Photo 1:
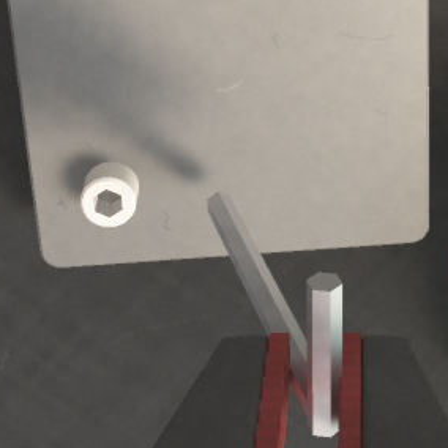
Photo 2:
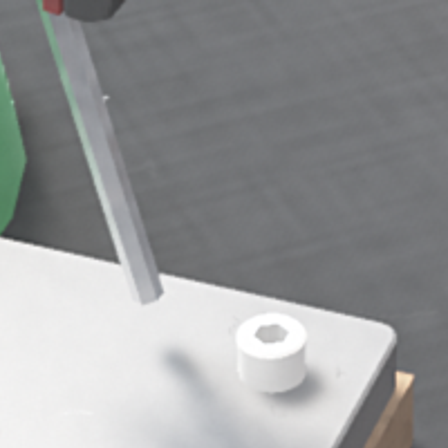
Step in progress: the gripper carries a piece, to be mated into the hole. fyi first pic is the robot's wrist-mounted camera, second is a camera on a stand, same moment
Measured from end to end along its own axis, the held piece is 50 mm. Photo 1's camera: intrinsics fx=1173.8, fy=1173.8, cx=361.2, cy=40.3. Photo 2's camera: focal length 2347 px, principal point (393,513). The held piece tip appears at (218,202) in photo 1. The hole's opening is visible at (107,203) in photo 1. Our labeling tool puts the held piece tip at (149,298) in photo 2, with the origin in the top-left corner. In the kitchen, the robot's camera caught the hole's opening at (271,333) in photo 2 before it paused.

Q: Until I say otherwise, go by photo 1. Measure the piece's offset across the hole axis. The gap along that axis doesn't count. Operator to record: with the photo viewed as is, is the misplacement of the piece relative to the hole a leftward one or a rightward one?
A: Rightward
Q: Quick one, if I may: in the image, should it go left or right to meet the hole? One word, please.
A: left
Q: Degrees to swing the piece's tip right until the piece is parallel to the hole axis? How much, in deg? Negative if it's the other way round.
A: 15
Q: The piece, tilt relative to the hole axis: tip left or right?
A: Left
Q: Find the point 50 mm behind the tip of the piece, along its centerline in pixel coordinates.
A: (329,421)
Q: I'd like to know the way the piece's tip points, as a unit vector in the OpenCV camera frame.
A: [-0.35, -0.36, 0.87]
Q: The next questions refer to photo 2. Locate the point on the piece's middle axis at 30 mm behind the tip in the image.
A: (76,69)
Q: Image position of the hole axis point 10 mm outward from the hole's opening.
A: (268,265)
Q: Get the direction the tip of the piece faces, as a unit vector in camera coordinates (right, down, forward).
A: [0.21, 0.80, 0.56]
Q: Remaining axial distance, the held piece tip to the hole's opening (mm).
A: 0.6 mm
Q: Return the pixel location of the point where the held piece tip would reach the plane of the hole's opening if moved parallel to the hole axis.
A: (149,302)
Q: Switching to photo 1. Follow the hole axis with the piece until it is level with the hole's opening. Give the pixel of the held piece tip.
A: (218,200)
